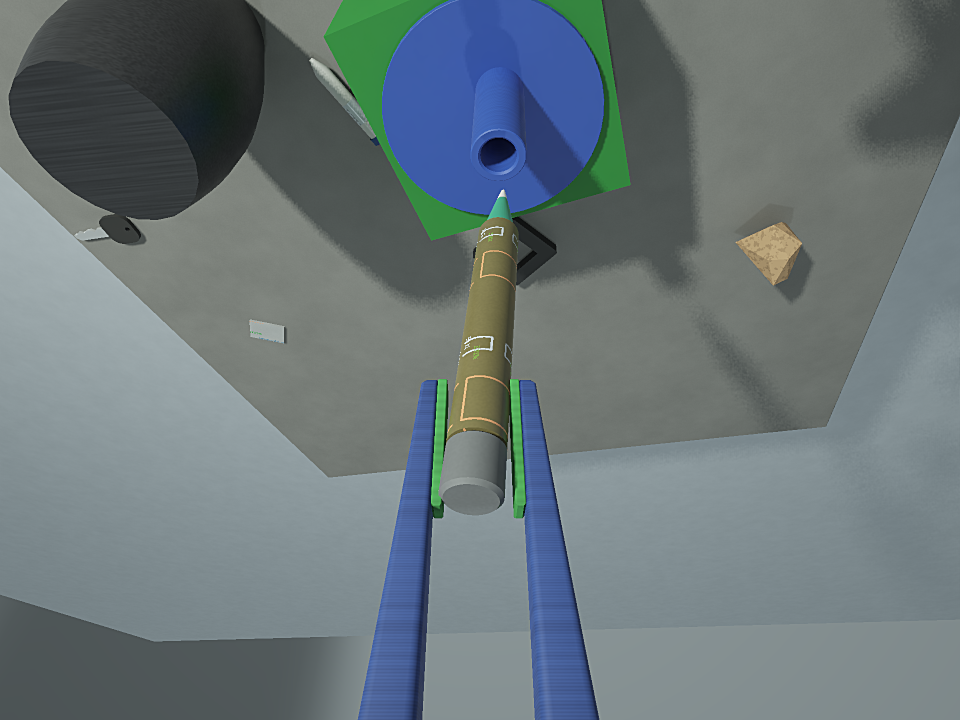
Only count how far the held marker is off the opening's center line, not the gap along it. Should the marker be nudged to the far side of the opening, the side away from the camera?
No
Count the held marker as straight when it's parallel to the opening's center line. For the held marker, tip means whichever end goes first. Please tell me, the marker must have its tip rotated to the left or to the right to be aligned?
To the left.
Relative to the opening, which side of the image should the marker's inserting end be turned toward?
Left
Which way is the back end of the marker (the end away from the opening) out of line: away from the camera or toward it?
Toward it
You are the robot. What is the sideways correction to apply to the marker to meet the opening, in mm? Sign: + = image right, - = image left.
-2.1 mm
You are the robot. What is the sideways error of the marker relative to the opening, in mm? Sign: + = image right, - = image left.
+2.1 mm
